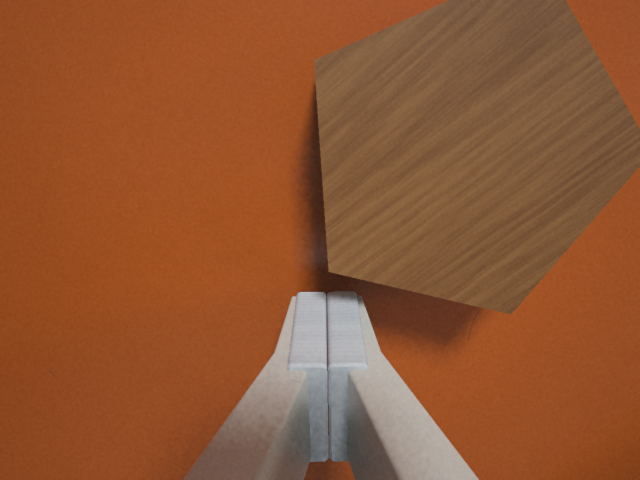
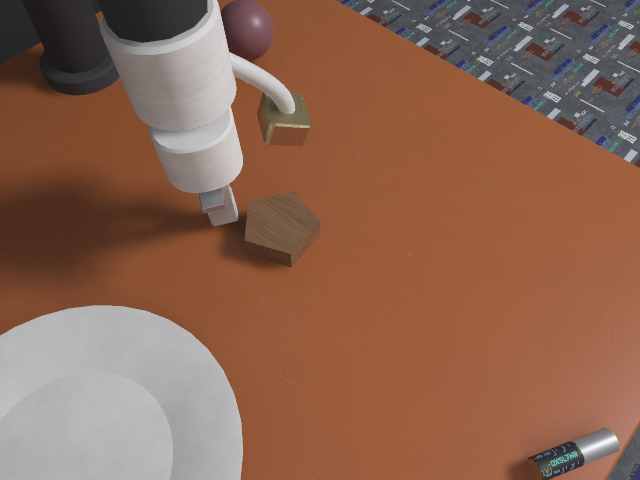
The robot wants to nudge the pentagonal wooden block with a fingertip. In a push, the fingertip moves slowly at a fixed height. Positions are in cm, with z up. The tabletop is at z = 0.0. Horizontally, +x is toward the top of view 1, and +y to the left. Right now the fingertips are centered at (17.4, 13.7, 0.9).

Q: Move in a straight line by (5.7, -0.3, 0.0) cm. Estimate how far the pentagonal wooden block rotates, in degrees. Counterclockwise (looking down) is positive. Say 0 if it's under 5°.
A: -51
